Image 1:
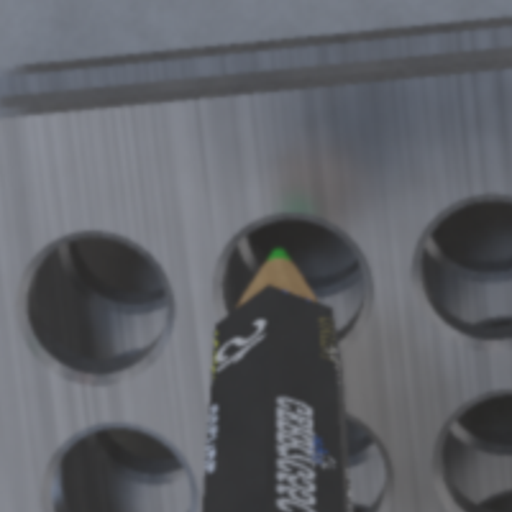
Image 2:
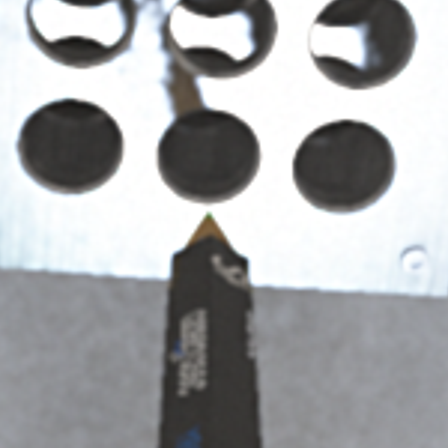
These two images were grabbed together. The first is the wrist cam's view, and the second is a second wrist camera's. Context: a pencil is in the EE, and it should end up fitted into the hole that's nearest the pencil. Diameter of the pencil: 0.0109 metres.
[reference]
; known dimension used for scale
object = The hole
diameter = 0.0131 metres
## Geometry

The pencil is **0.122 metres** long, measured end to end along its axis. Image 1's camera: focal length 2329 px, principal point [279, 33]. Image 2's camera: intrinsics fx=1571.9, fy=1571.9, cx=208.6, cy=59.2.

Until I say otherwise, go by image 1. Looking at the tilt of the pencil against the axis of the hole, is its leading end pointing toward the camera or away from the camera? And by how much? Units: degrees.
Toward, 4.4°

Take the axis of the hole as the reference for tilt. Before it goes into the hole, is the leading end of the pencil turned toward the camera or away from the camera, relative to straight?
toward
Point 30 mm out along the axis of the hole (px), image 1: [266, 395]
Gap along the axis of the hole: 6.3 mm

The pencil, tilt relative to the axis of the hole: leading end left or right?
Left

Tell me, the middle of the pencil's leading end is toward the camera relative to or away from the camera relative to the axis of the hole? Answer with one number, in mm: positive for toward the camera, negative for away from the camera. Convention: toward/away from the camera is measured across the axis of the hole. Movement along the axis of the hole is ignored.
+4.7

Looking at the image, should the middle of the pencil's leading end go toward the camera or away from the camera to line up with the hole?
Away
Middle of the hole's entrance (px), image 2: [208, 157]
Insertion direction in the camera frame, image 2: [-0.05, -0.37, 0.93]
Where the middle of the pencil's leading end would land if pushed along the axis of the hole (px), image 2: [206, 191]
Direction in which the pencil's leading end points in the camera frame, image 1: [0.00, -0.26, 0.97]
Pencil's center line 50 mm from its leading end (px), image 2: [208, 390]
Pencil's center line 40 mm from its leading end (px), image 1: [279, 451]
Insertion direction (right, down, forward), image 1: [0.08, -0.16, 0.98]
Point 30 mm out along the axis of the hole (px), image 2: [222, 267]

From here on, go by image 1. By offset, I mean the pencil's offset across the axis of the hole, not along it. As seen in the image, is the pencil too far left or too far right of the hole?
Too far left

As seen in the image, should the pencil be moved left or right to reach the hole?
Right
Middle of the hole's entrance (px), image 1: [292, 291]
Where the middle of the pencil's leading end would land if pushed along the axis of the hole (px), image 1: [284, 237]
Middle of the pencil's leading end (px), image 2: [208, 213]
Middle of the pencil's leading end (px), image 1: [279, 254]
